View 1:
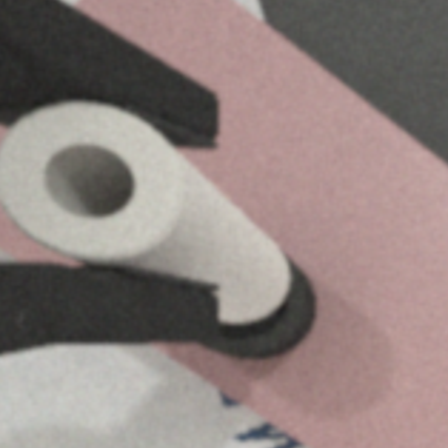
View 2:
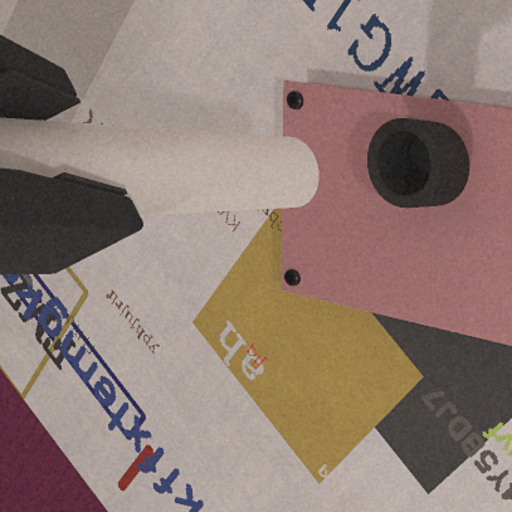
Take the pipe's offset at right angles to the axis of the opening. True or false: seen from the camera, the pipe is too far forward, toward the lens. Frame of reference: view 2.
False
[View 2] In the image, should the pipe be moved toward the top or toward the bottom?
Top
